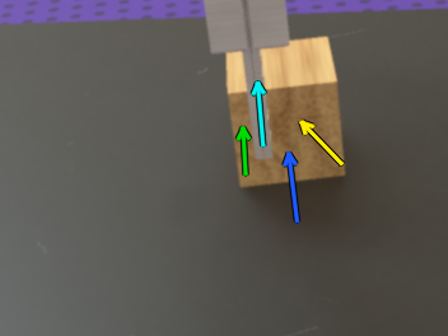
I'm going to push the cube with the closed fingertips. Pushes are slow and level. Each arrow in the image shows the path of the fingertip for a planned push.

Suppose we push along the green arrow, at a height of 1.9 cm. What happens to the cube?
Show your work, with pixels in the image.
The push goes from [245, 174] to [243, 128].
In the image, it goes mostly up.
The center of mass is at [284, 110]. Projected to the push's height, it's at [285, 118].
The push's line passes left of the center of mass.
Pushing up, left of the center of mass, turns it clockwise.
Answer: It slides, and turns clockwise by about 35° (seen from above).
